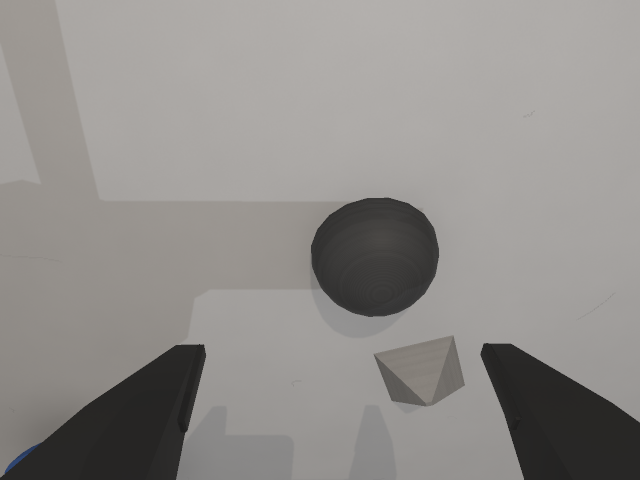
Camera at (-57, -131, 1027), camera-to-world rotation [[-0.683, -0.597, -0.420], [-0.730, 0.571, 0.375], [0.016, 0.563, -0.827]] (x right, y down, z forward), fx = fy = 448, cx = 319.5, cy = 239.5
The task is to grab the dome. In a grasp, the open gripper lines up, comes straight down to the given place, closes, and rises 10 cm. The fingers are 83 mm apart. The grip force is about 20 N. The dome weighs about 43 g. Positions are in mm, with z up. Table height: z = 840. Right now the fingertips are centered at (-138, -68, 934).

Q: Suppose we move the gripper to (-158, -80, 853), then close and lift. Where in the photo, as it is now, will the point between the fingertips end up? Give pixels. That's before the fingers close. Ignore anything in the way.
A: (381, 221)

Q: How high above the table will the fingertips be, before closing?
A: 13 mm

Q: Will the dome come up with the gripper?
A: No

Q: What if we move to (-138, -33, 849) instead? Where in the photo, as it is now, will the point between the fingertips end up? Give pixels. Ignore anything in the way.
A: (280, 249)

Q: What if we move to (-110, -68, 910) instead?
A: (281, 247)

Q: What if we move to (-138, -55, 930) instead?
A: (313, 356)

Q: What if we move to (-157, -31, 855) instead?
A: (304, 279)
